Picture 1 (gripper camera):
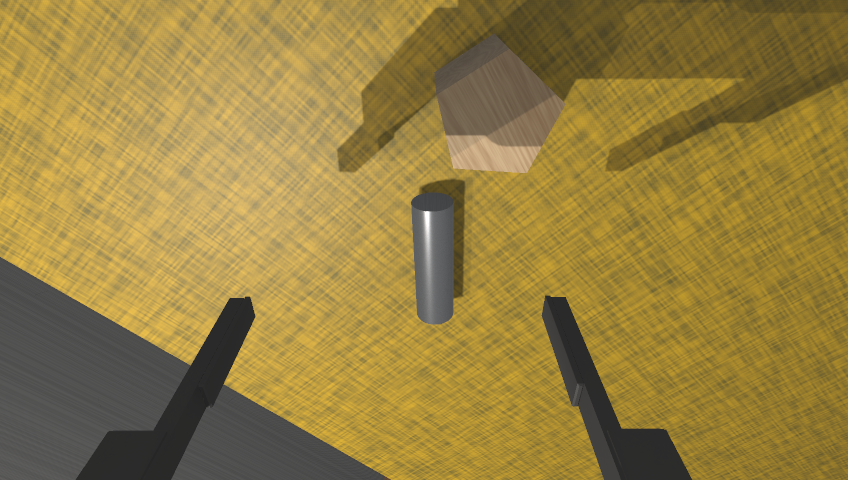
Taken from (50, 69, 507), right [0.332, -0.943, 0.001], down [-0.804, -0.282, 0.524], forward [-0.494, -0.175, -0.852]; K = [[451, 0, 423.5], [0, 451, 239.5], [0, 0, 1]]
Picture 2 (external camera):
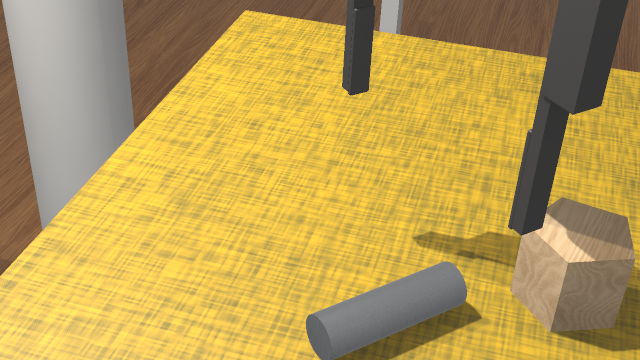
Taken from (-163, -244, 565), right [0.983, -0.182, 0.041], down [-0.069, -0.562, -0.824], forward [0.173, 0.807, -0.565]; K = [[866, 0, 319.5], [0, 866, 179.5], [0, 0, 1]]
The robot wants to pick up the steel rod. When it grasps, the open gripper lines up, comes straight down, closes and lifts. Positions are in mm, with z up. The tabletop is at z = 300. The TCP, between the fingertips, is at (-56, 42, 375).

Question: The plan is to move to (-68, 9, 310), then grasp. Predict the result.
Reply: It's held firmly, and lifts cleanly.

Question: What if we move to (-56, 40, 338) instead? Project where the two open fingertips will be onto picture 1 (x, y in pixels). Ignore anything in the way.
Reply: (284, 253) and (528, 252)

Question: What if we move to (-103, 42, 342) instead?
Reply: (261, 331) and (484, 330)

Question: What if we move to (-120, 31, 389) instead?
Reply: (246, 443) and (503, 443)

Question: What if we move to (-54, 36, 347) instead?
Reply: (289, 263) and (544, 262)
